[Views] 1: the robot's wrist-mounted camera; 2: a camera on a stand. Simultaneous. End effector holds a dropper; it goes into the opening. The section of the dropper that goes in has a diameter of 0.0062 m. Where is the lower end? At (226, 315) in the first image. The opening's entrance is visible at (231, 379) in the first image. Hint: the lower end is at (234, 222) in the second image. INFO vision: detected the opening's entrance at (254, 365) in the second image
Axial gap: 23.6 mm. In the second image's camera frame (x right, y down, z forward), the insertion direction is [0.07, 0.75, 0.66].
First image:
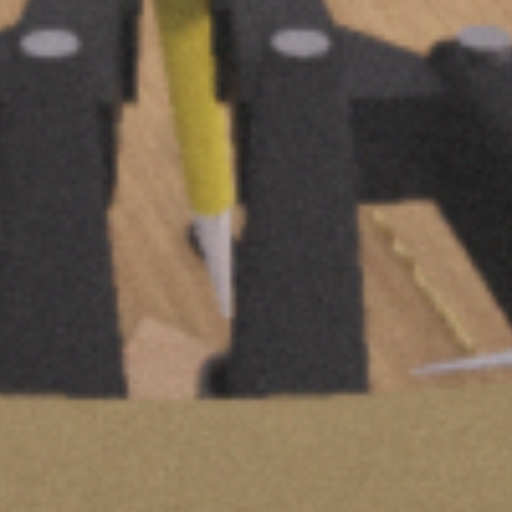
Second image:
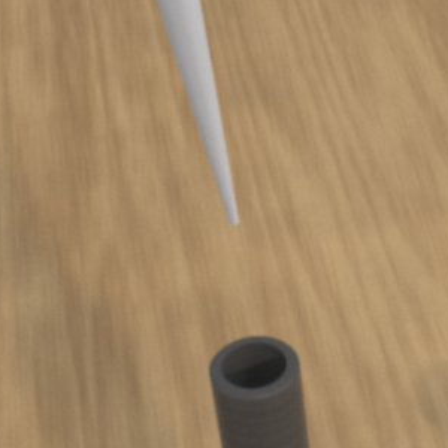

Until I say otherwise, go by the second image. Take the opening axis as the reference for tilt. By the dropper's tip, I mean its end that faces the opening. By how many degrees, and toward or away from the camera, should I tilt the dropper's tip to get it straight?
2 degrees, away from the camera.
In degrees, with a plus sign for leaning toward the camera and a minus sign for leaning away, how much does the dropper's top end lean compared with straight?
-2°
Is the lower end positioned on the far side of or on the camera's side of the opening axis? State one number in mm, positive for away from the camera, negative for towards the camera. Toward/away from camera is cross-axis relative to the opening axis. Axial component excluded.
4.6
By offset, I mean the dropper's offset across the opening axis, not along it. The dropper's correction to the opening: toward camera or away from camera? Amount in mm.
Toward camera, 4.6 mm.
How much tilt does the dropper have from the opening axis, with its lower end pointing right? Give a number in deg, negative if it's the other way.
5
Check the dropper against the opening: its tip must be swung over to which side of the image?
Left
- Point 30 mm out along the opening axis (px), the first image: (238, 323)
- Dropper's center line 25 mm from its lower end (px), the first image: (218, 257)
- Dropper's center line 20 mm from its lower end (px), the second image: (205, 104)
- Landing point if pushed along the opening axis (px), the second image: (251, 344)
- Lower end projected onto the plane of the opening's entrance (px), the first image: (222, 360)
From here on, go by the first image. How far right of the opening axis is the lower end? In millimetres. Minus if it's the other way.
-2.2
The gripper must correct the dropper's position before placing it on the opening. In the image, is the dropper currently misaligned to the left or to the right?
To the left
